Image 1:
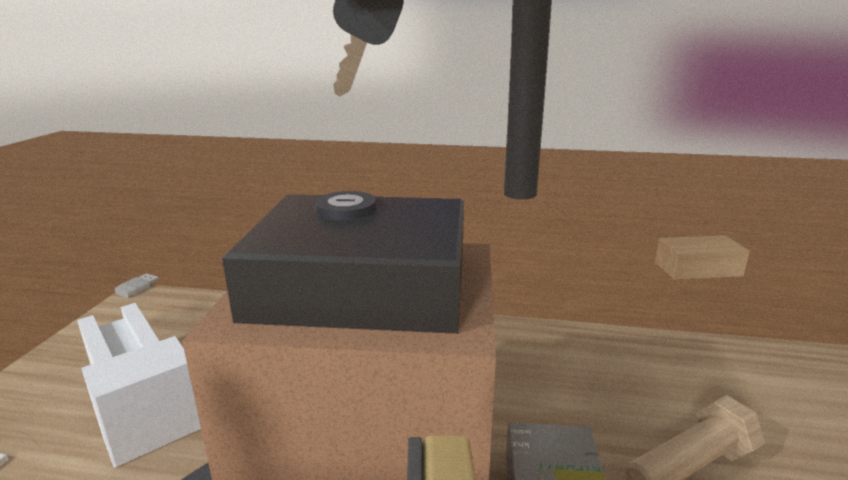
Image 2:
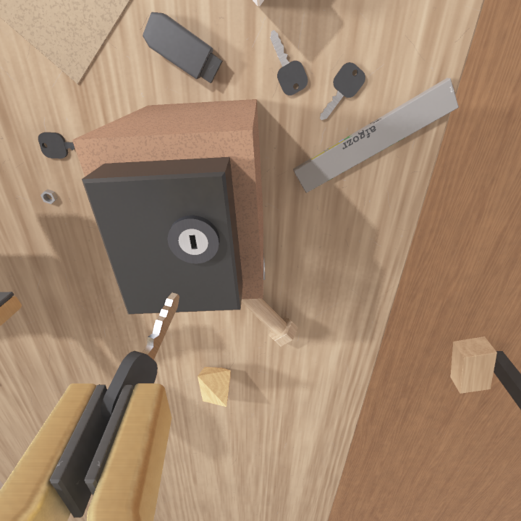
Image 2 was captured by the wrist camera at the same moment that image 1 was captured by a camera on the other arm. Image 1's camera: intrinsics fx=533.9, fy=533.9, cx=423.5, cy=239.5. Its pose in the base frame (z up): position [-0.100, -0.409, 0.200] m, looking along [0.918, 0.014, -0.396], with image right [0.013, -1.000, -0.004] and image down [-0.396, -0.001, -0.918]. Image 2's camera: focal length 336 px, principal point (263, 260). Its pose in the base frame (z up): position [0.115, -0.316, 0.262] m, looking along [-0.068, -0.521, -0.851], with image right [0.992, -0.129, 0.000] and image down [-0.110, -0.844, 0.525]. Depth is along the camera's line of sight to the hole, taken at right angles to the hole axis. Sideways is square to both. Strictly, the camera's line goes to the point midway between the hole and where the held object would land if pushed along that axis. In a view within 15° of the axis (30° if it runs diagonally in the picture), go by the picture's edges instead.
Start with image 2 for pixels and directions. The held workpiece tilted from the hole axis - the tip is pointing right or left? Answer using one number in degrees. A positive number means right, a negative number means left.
5
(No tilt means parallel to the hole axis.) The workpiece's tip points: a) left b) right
b
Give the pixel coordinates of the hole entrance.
(193, 242)
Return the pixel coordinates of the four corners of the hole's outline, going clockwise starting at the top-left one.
(188, 235), (195, 234), (197, 248), (191, 249)
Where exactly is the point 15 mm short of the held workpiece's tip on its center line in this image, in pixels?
(155, 337)
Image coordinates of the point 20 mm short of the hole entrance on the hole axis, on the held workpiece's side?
(183, 268)
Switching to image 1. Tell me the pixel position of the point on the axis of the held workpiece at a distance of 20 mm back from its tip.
(357, 38)
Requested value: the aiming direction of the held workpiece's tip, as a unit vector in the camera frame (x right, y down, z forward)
[-0.39, 0.66, 0.65]
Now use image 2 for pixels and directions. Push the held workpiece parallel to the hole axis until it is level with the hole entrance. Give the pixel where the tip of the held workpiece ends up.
(195, 241)
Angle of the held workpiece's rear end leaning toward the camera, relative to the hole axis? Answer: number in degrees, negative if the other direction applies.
-31
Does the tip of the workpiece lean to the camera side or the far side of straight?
It leans to the camera side, by 31°.
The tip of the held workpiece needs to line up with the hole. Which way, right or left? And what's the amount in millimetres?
left, 0.6 mm
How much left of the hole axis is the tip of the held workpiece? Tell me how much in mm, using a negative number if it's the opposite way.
-0.6
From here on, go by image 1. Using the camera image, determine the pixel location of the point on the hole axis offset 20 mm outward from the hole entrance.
(341, 144)
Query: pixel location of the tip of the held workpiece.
(338, 94)
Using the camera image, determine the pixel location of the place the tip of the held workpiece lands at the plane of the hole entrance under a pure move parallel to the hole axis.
(345, 199)
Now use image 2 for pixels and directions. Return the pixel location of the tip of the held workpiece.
(175, 294)
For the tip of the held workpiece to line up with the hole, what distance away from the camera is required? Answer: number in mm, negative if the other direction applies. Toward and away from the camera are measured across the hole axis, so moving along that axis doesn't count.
0.6
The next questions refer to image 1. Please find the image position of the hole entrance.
(345, 200)
